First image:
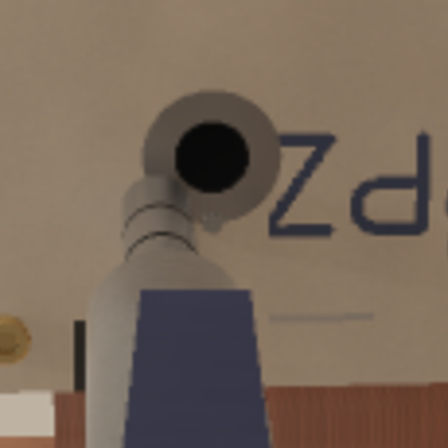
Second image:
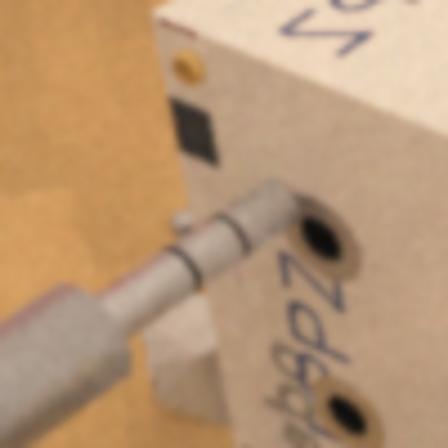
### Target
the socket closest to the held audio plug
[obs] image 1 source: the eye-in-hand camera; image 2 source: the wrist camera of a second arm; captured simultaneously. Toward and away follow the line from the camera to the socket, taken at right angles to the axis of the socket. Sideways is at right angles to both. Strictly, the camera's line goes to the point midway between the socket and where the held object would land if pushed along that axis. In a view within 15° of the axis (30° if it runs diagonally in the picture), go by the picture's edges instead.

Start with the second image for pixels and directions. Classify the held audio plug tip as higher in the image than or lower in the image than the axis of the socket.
Higher

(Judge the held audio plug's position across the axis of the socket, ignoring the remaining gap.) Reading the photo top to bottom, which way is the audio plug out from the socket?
Toward the top

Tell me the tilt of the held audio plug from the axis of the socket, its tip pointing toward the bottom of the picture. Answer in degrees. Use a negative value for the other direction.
+2

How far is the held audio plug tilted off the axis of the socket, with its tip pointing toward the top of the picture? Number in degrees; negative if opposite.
-2
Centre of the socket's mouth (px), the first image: [211, 157]
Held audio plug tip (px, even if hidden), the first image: [156, 204]
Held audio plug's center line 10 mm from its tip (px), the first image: [159, 241]
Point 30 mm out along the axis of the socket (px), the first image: [239, 260]
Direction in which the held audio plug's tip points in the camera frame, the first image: [-0.01, -0.23, 0.97]
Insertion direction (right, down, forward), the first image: [-0.02, -0.20, 0.98]
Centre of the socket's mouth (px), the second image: [321, 239]
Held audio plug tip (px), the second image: [284, 198]
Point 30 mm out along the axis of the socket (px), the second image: [139, 382]
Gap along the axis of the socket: 1.0 mm
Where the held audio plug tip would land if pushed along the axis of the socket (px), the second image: [290, 194]
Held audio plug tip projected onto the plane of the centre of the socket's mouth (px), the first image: [155, 201]

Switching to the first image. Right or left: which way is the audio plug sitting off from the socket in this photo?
left
